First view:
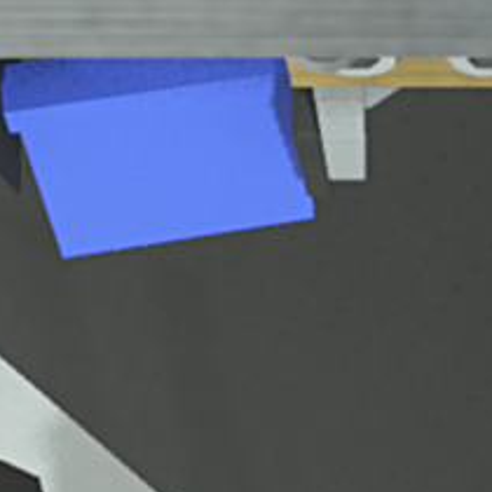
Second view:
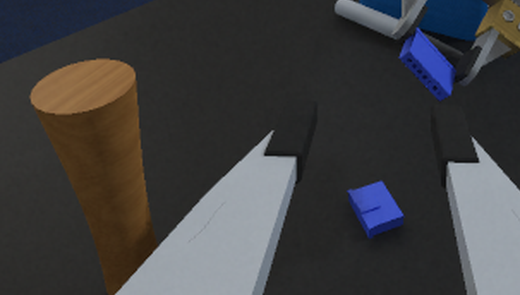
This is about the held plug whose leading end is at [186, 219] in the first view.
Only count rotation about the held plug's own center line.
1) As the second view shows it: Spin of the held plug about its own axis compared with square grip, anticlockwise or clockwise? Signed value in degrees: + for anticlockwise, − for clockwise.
-13
